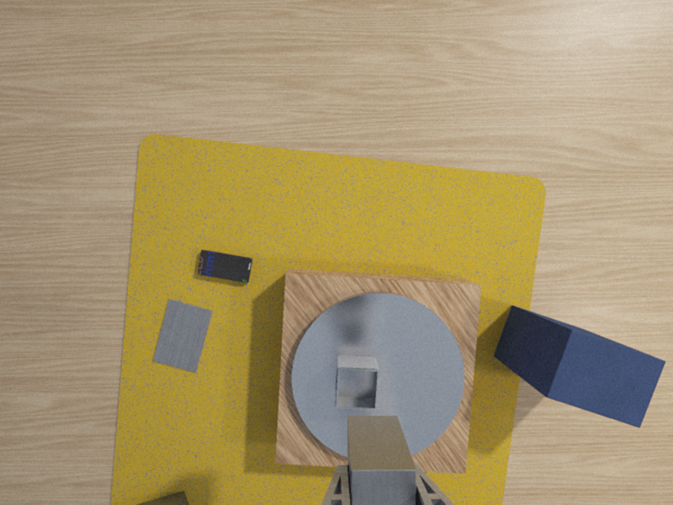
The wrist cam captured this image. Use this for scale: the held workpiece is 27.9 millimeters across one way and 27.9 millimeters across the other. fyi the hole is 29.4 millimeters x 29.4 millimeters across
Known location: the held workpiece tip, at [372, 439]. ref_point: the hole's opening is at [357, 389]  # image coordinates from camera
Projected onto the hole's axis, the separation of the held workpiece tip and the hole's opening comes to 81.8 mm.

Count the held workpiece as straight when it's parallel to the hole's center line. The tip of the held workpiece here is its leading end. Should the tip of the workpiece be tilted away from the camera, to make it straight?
No
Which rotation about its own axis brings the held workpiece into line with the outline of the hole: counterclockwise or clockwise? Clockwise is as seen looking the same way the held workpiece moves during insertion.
Clockwise
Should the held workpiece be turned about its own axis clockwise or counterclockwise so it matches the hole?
Clockwise
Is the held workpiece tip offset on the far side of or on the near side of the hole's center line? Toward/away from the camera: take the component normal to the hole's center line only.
Near side
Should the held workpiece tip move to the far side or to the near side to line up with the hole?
Far side
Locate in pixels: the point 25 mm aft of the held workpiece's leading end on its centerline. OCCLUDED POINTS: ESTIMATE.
[377, 466]
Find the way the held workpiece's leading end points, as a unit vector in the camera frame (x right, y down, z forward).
[0.00, -0.02, 1.00]
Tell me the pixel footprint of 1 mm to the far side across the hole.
1.2
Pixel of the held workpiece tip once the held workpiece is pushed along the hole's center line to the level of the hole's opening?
[361, 381]
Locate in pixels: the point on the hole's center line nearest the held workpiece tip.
[367, 450]
